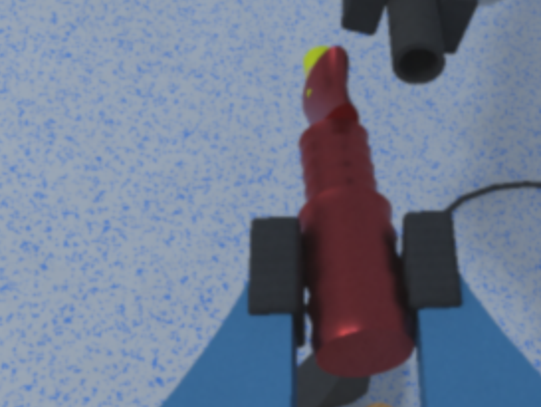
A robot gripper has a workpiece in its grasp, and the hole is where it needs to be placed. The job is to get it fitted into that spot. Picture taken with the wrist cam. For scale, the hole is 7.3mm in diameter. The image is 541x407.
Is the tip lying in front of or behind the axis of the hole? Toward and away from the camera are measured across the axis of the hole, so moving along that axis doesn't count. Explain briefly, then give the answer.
Tip at [321, 59], hole at [418, 64]
Gap along the axis ≈ 0.9 mm
Pushed straight in, it lands at [321, 55]
Its miss has a component of 15.6 px toward the viewer
Scale that way ≈ 4.22 px/mm
Offset = 15.6 / 4.22 = 3.7 mm
So: in front
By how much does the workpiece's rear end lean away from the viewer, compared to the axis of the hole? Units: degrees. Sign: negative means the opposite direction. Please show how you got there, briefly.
If it were straight, the workpiece would be seen about 39° from end-on
It's seen about 43° from end-on
Its rear end leans 43 - 39 = 4° away from the viewer, so its tip points toward the viewer
So: +4
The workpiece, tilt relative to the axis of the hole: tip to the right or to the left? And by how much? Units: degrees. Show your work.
Tip at [321, 59]
50 mm back along its center line: [355, 290]
If it were straight, that would be at [323, 280]
The difference has a component of 30.5 px to the right
At about 6.82 px/mm, that's 30.5 / 6.82 = 4.5 mm
Its rear end leans asin(4.5 / 50) = 5° that way, so its tip points to the left
So: left, 5 degrees
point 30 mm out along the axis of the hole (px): [433, 182]
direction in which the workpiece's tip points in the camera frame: [-0.12, -0.78, 0.61]
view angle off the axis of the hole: 40 degrees
